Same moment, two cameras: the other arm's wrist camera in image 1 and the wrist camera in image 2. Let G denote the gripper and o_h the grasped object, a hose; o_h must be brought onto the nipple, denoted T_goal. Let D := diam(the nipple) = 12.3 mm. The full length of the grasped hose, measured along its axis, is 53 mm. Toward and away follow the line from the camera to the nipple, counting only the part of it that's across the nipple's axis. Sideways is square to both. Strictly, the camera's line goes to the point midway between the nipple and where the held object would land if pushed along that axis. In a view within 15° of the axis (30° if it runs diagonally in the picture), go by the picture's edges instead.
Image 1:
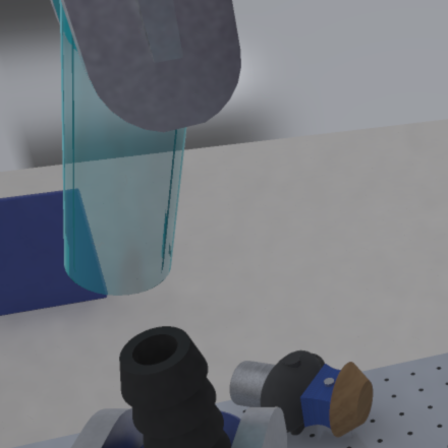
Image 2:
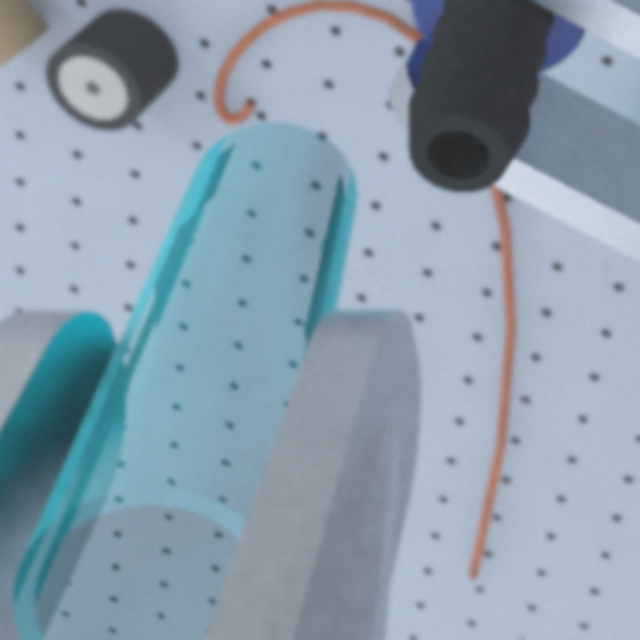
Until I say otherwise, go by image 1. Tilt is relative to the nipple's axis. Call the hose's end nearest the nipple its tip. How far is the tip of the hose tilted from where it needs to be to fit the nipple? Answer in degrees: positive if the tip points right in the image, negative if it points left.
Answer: -15.2°
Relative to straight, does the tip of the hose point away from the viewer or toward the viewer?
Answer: away
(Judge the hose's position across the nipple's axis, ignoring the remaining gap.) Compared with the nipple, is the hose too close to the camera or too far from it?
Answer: Too far
